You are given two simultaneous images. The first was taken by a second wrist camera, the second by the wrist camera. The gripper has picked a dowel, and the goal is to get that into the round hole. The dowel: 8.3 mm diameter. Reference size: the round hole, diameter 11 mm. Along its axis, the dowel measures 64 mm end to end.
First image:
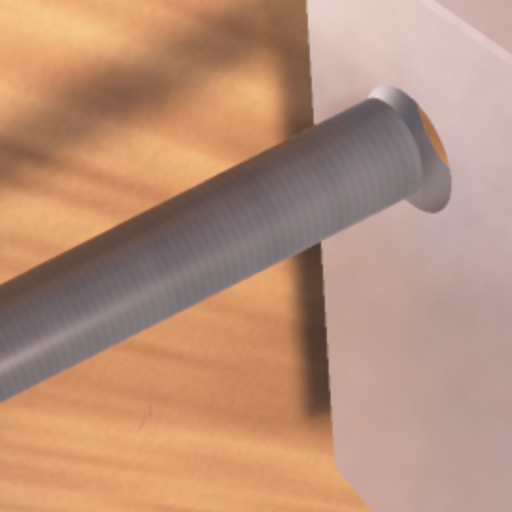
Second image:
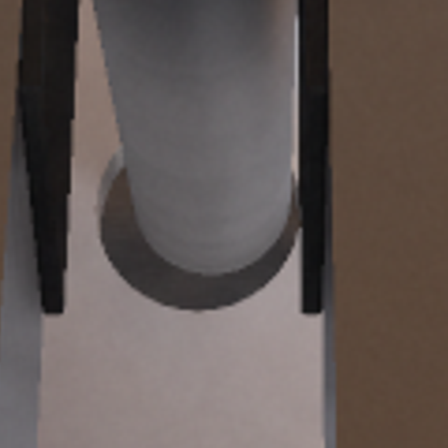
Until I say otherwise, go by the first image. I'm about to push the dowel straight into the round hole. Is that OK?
Yes. It's lined up and straight, so push it straight in.
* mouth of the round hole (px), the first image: (407, 149)
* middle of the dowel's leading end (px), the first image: (389, 147)
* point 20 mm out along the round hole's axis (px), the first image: (179, 264)
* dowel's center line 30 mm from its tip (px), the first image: (47, 320)
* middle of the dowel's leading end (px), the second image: (212, 196)
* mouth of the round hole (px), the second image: (198, 209)
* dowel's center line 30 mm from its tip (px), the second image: (198, 40)
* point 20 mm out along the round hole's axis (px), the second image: (189, 115)
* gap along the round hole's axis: 1.3 mm
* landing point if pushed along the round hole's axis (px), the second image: (212, 201)
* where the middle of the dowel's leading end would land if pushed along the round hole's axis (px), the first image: (404, 139)
